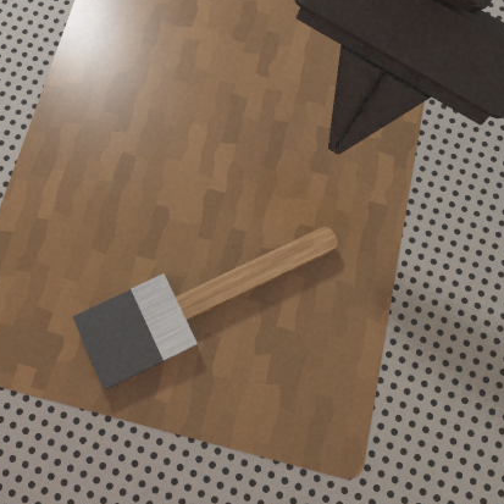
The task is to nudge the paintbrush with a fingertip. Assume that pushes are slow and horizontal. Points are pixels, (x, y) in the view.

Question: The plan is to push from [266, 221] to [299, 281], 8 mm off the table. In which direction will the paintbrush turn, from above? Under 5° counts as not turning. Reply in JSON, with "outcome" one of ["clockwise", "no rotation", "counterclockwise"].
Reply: {"outcome": "clockwise"}

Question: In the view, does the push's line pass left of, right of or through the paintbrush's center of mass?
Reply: Right of it

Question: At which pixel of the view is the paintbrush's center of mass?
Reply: [183, 308]

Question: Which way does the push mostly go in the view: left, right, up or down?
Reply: down
